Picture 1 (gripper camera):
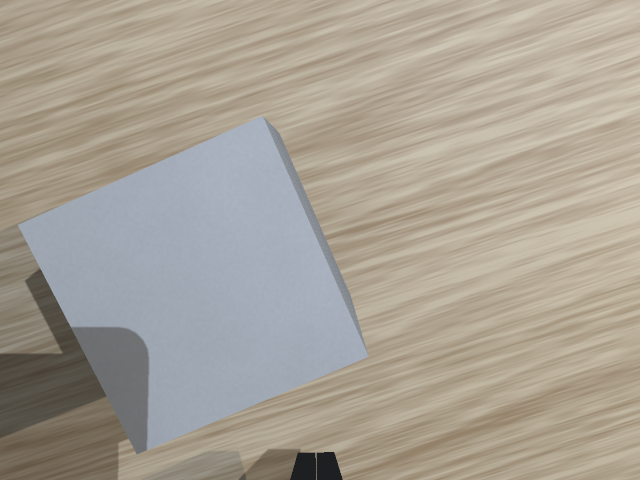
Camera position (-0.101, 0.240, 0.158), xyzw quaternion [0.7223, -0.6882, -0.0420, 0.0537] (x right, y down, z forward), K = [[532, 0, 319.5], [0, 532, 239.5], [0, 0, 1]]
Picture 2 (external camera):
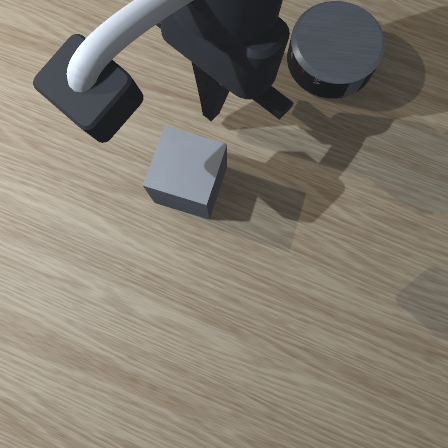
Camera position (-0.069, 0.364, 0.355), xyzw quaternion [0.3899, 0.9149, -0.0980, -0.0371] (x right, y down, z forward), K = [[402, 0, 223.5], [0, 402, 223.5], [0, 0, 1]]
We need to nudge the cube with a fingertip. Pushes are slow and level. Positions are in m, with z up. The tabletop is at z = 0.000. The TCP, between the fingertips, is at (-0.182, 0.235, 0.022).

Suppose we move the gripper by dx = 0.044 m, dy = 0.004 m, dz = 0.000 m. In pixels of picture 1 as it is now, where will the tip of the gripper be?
(307, 308)

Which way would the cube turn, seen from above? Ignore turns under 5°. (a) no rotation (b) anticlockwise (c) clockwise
b

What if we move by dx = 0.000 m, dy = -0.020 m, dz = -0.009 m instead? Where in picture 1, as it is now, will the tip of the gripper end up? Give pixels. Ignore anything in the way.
(384, 453)
